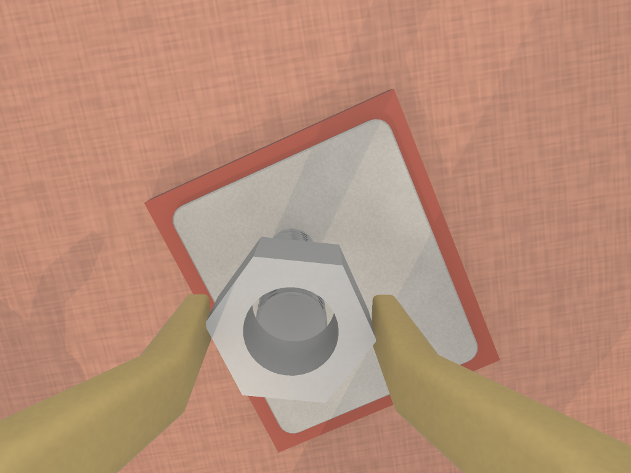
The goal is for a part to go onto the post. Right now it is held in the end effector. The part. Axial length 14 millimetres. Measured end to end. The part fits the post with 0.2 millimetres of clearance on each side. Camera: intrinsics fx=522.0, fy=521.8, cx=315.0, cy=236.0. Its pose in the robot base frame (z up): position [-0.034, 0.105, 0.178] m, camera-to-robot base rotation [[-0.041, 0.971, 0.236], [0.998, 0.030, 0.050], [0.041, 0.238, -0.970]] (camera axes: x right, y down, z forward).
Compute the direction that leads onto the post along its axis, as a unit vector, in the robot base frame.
[0.00, 0.00, -1.00]
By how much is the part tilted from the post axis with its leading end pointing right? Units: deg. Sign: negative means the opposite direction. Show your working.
Leading end at (293, 303)
10 mm back along its center line: (291, 323)
If it were straight, that would be at (293, 323)
The difference has a component of 2.2 px left
At about 5.64 px/mm, that's 2.2 / 5.64 = 0.4 mm
Its back end leans asin(0.4 / 10) = 2° that way, so its leading end points right
=> 2
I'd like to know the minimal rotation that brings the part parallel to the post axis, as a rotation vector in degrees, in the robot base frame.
[-2, -1, 0]
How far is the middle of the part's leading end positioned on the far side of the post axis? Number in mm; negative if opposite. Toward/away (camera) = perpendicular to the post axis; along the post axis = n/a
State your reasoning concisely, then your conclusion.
Leading end at (293, 303), post at (291, 325)
Gap along the axis ≈ 9.1 mm
Pushed straight on, it lands at (293, 287)
Its miss has a component of 38.1 px closer to the camera
Scale that way ≈ 4.37 px/mm
Offset = 38.1 / 4.37 = 8.7 mm
=> -8.7
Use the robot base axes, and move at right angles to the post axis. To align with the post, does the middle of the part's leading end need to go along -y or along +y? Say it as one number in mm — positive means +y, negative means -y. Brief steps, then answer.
Move right ≈ -0.5 mm, along [-0.03, 1.00, 0.00]
Move farther from the camera ≈ 8.7 mm, along [1.00, 0.03, 0.00]
y: -0.5 × 1.0 + 8.7 × 0.03 = -0.2 mm
=> -0.2
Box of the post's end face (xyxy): [258, 294, 324, 356]
